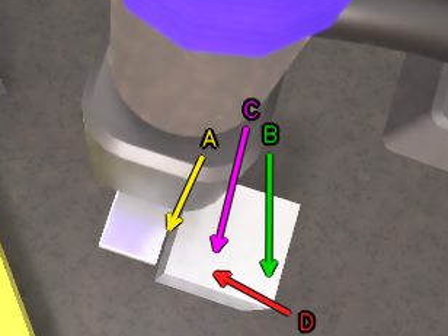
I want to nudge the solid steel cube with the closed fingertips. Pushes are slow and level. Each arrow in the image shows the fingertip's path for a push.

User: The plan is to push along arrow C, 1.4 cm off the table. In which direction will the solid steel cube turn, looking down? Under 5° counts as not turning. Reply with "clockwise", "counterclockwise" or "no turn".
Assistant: no turn

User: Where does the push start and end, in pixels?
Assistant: From (246, 128) to (216, 249)
